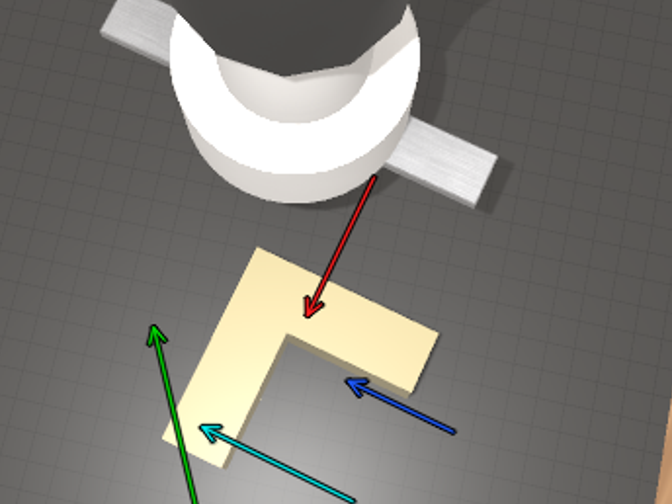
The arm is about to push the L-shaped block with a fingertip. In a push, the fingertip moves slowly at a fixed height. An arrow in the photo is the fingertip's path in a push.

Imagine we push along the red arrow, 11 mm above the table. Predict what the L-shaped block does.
It slides along with almost no turn.
